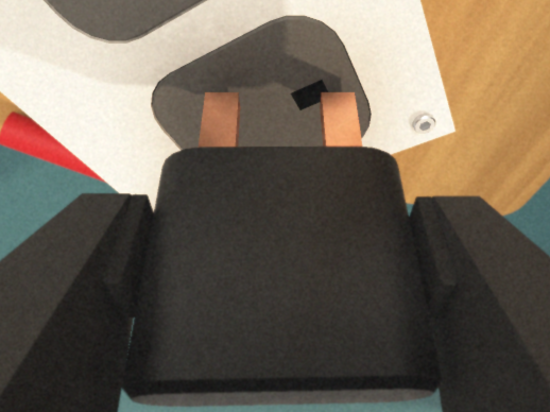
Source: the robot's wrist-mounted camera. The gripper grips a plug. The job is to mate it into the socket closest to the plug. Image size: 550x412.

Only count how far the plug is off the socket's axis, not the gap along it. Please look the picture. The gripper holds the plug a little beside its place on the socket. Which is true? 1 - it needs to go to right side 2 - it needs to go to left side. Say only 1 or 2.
2
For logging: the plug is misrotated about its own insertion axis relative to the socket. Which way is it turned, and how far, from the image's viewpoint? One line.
clockwise 28 degrees
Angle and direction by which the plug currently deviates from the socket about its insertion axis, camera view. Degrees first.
28° clockwise
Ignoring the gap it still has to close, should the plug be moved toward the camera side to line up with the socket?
No
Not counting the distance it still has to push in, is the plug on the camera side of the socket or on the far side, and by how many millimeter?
On the camera side, 5.9 mm.
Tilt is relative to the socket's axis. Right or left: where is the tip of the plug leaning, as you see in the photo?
left
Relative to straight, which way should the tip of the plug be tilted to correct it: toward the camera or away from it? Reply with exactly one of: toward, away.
away
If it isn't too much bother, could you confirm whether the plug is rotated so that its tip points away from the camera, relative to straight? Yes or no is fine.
No
